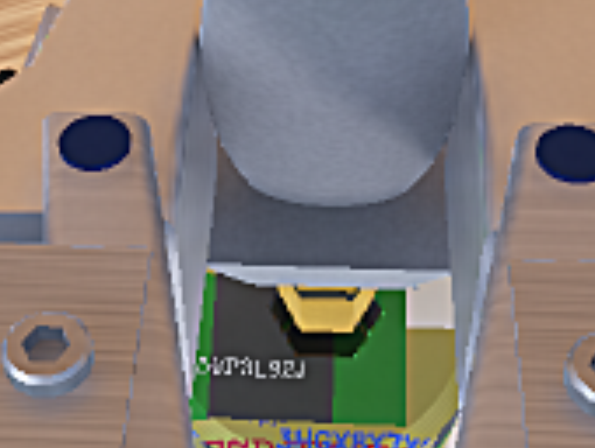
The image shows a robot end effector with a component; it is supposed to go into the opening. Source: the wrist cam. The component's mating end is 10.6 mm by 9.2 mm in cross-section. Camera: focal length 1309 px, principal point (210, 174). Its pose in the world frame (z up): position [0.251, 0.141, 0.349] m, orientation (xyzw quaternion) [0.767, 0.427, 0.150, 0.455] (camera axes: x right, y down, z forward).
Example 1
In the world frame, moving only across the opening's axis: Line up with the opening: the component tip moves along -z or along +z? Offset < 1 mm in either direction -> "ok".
ok
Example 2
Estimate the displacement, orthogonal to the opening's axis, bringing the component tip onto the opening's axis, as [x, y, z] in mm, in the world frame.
[0.0, 0.0, 0.0]
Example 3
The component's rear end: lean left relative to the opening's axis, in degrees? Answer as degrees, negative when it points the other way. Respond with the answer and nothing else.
0
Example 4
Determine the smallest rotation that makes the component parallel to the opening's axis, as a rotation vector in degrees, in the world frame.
[0, 0, 0]
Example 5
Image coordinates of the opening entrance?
(326, 308)
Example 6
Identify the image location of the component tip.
(326, 291)
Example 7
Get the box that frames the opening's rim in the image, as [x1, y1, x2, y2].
[274, 262, 379, 355]
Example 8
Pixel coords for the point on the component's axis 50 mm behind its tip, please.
(332, 58)
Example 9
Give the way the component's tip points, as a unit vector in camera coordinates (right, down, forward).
[0.07, 0.42, 0.90]
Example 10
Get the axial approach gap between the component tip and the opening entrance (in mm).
5 mm
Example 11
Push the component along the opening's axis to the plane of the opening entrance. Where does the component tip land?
(326, 308)
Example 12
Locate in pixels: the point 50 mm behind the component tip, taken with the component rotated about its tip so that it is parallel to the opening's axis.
(332, 58)
